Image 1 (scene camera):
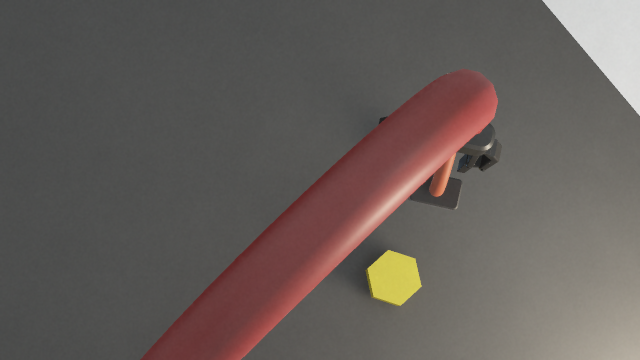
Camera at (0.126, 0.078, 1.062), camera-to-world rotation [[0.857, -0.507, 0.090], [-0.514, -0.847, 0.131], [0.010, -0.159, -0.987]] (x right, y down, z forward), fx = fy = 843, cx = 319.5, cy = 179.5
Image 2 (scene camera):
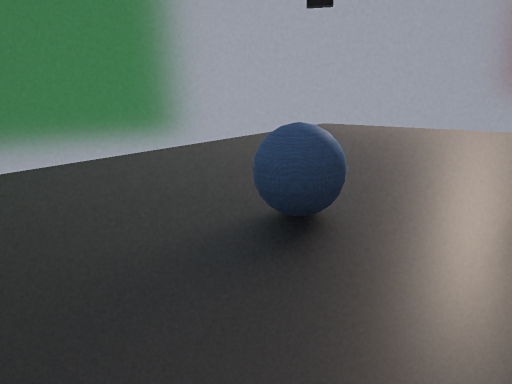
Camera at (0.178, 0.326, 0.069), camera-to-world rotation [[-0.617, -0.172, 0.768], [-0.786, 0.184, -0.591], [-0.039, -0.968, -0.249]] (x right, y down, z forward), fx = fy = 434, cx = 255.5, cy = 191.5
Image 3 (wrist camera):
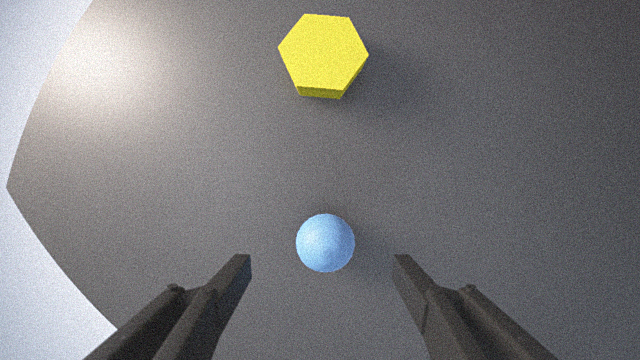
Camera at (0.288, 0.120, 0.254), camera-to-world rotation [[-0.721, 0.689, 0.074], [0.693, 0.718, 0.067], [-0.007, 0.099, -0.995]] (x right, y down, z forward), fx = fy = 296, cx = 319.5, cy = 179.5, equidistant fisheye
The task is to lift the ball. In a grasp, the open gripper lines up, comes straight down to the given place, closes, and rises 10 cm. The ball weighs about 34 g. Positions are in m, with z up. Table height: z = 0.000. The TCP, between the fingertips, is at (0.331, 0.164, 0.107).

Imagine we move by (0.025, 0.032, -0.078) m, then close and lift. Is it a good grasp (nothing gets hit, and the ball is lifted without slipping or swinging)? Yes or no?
No

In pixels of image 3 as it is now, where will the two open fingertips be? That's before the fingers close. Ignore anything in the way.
(279, 276) and (372, 276)

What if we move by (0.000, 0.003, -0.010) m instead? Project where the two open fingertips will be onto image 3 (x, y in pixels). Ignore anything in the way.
(259, 264) and (392, 264)

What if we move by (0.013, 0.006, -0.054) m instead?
(261, 255) and (367, 255)

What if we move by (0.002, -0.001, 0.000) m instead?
(247, 268) and (388, 268)

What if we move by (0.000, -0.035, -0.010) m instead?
(212, 216) and (346, 218)

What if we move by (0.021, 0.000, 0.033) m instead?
(208, 318) and (373, 323)

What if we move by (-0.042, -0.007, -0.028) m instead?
(300, 197) and (424, 197)

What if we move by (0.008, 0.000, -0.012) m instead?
(246, 268) and (377, 269)
